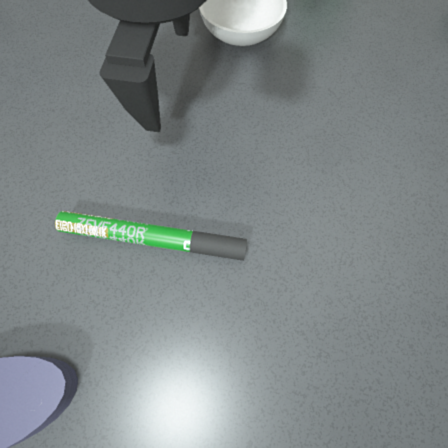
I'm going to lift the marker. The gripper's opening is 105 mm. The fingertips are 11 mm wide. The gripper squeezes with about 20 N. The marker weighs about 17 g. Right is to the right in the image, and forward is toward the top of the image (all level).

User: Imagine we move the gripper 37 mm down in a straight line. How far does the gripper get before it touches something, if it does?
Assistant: About 31 mm
